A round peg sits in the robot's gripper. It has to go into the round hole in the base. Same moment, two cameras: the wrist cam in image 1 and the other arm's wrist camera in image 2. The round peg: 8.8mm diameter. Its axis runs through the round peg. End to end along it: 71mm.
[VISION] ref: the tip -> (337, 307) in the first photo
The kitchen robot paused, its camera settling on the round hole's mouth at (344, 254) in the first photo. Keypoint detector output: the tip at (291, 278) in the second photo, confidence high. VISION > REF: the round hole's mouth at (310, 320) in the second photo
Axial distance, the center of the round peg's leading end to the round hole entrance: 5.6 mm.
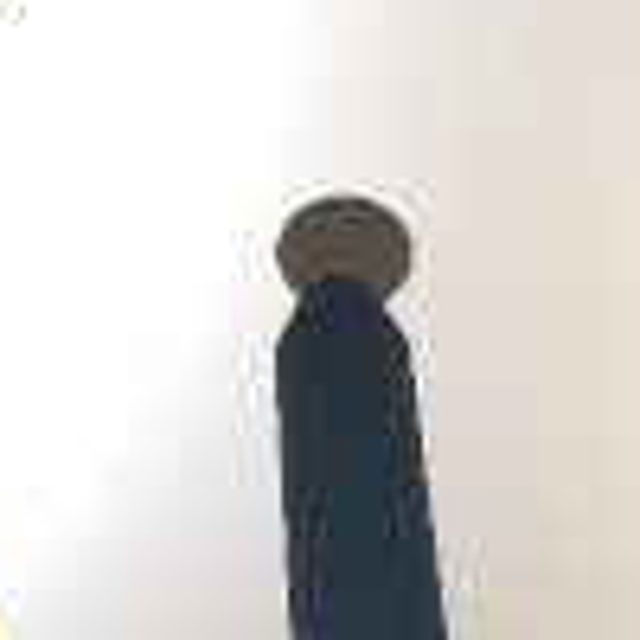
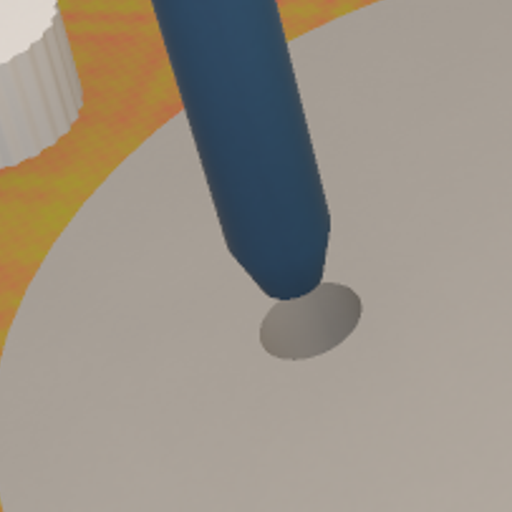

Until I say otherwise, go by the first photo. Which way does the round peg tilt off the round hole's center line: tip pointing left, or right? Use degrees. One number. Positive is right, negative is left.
-5
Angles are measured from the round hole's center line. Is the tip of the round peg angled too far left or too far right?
Too far left
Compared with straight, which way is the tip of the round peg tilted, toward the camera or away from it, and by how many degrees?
Toward the camera, 5°
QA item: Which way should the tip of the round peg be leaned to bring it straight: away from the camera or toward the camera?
The tip should be leaned 5° away from the camera.
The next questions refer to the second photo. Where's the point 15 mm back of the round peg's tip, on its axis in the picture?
(251, 135)
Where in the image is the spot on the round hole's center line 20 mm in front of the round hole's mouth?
(228, 142)
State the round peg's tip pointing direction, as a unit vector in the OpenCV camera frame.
[0.15, 0.78, 0.61]
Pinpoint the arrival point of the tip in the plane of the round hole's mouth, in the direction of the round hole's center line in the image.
(313, 324)
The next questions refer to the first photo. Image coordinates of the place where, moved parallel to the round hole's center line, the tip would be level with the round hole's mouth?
(339, 262)
